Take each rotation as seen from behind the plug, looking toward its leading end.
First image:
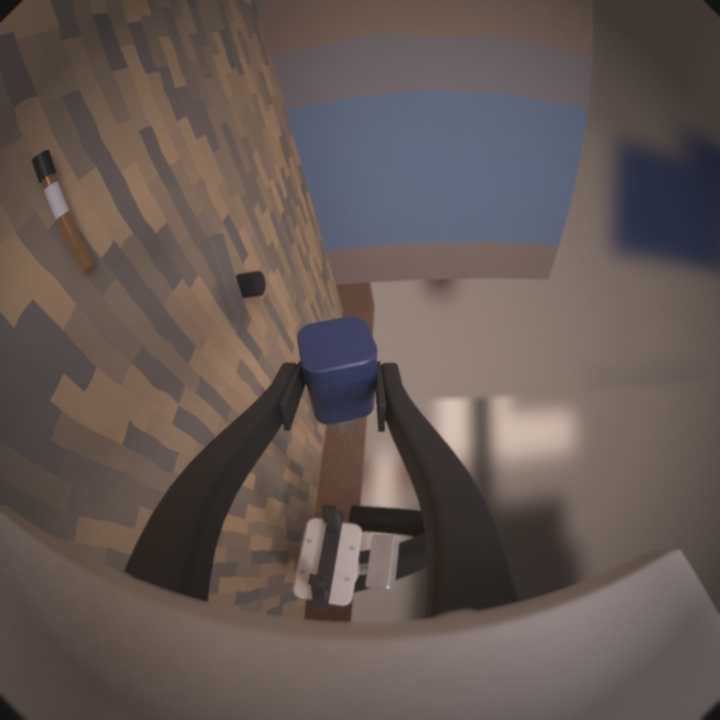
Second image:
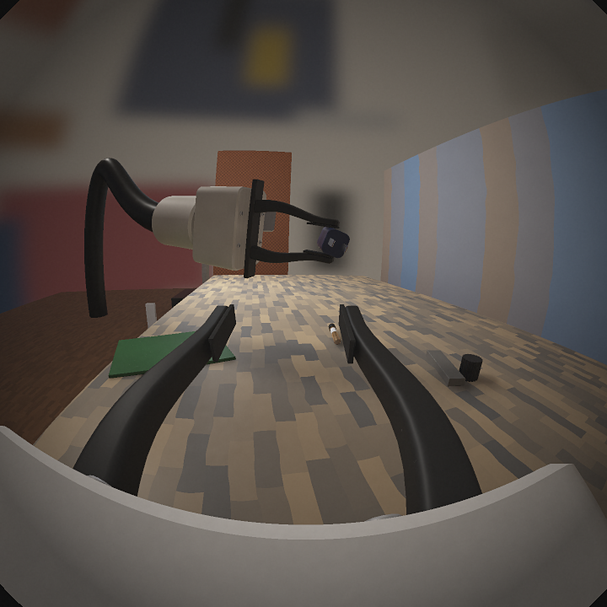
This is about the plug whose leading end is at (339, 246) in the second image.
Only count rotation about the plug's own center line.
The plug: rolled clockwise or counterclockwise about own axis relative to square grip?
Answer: Counterclockwise
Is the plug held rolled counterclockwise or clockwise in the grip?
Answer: Counterclockwise
